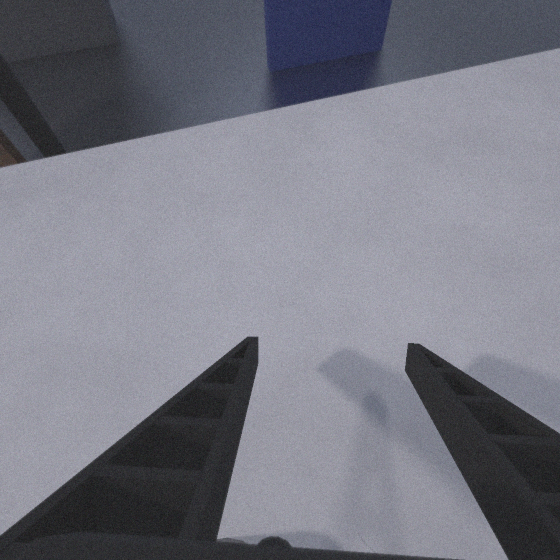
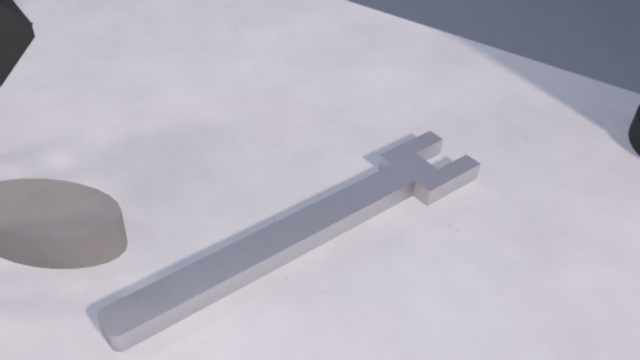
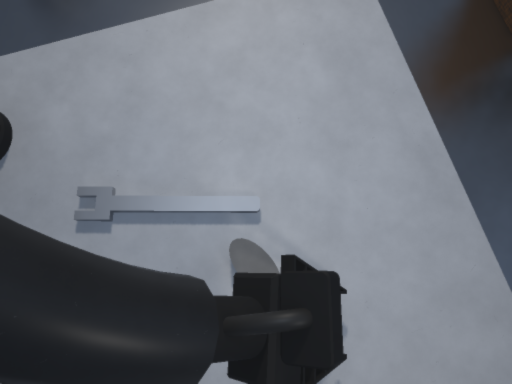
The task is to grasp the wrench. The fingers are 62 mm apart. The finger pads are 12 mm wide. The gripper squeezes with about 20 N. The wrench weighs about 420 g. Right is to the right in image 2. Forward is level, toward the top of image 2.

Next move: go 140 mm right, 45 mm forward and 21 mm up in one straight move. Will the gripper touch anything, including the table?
No.
